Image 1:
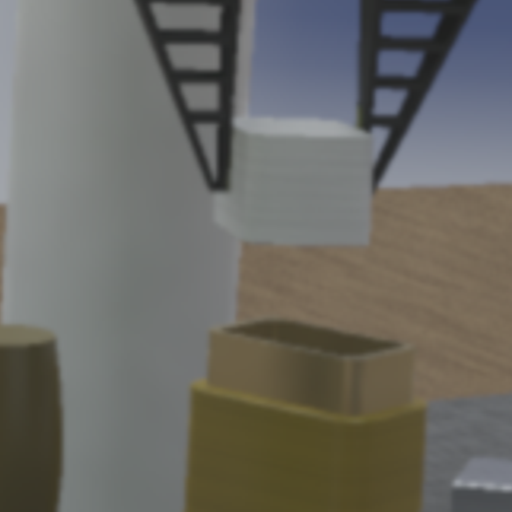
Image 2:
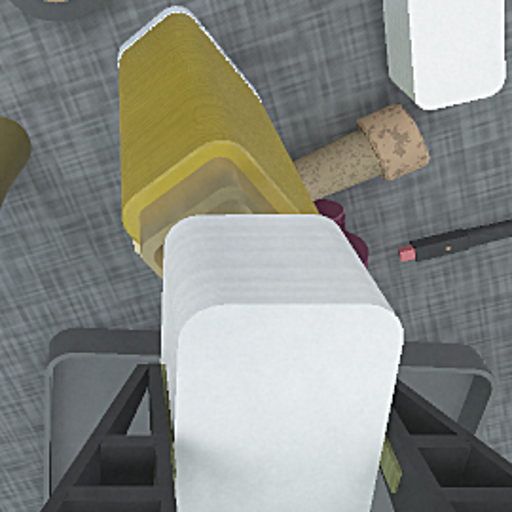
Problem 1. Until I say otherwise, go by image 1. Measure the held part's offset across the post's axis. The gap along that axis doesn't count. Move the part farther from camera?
No
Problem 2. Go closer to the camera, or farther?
Closer.
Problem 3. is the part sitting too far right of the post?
no
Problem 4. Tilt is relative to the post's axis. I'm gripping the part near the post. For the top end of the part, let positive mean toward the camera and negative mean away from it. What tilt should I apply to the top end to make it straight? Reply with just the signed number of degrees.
3.6
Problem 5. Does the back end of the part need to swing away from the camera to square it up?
No
